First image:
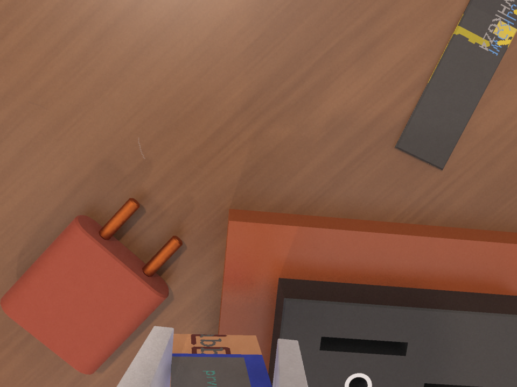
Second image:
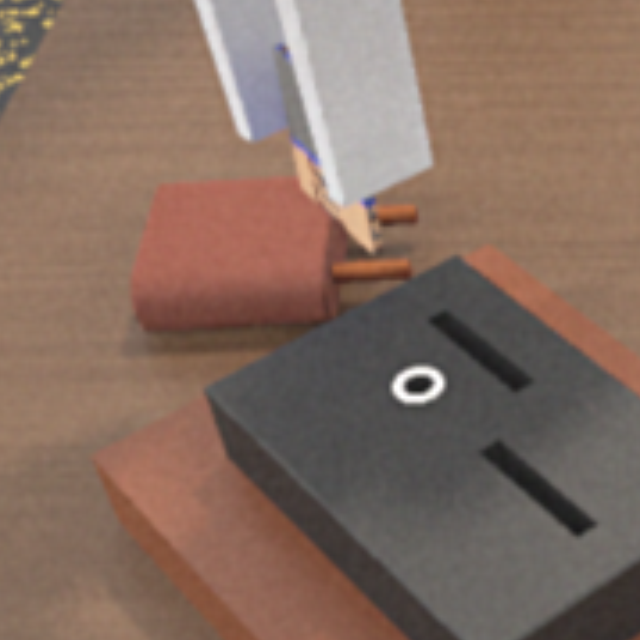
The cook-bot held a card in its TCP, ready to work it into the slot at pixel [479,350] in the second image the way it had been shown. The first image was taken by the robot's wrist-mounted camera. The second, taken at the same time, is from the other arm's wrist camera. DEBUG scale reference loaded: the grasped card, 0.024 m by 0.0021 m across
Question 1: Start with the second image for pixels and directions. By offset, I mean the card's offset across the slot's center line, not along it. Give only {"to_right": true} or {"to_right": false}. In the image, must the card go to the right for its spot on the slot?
{"to_right": true}
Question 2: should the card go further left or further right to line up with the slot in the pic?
further right
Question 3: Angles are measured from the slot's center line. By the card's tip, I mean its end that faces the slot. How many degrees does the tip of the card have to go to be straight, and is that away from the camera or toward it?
5.3°, toward the camera
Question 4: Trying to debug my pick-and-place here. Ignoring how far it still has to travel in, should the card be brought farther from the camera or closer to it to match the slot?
Closer
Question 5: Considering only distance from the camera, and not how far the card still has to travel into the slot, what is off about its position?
It is too far from the camera
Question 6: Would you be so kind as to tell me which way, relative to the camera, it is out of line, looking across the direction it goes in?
Away from the camera
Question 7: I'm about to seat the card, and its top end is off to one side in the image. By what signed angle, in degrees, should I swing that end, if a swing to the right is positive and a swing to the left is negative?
-2.3°
